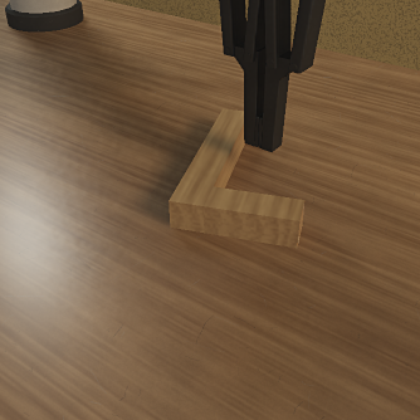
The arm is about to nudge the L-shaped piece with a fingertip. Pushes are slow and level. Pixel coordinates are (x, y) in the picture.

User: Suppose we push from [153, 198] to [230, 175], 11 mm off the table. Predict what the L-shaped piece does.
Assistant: It slides, and turns counterclockwise by about 20° (seen from above).
